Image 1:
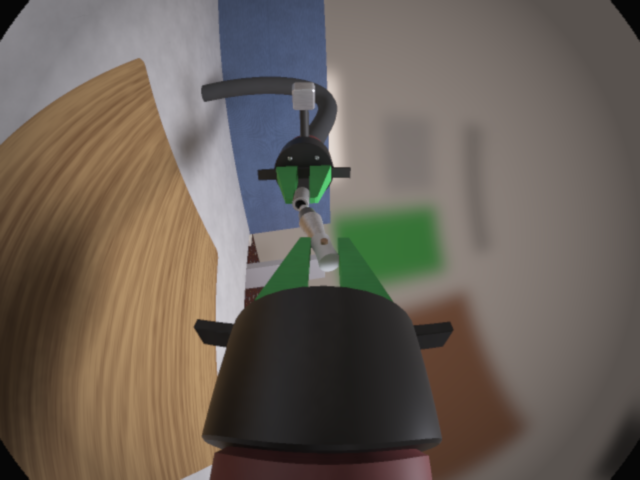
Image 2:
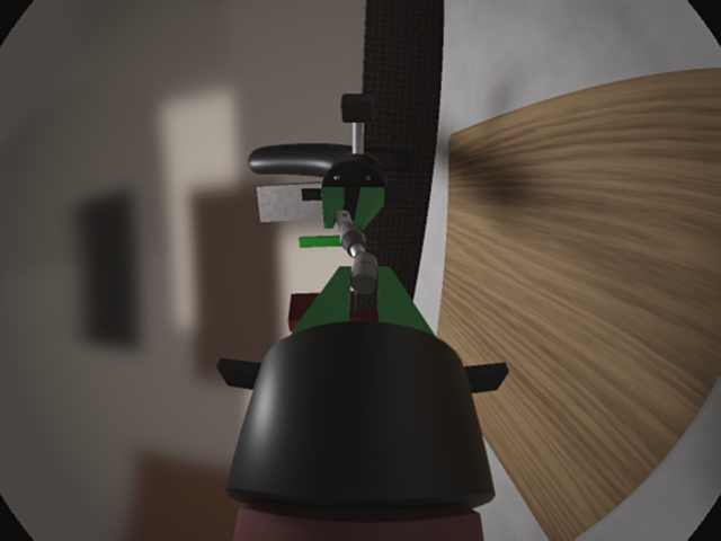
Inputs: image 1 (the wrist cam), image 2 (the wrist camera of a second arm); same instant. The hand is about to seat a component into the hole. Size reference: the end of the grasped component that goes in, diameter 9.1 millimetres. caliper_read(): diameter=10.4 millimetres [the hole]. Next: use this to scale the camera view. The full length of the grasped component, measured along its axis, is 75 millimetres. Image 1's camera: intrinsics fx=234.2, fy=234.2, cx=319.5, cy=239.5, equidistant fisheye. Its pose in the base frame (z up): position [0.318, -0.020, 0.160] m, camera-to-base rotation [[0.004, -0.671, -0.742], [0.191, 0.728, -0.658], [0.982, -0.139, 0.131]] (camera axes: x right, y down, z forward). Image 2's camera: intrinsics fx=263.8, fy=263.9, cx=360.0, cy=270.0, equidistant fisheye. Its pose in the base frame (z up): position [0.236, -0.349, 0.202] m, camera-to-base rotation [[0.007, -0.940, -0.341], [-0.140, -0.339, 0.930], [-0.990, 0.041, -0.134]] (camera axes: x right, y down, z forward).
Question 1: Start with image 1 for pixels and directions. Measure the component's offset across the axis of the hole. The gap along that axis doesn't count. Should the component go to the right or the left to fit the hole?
It should go to the left.
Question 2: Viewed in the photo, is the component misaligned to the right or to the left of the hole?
Right
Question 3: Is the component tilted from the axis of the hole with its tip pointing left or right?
left
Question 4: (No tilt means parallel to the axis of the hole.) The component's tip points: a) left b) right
a
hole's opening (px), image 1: [300, 204]
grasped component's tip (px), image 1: [304, 209]
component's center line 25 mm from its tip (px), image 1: [310, 223]
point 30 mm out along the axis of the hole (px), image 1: [297, 221]
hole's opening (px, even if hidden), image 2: [365, 262]
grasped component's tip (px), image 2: [360, 256]
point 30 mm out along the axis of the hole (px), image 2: [367, 242]
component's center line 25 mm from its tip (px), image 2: [352, 240]
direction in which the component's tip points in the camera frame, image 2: [0.22, 0.52, -0.82]
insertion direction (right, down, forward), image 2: [-0.06, 0.54, -0.84]
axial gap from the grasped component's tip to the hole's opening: 8.8 mm
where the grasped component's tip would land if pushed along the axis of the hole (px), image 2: [359, 262]
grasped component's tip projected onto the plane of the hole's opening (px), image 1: [304, 204]
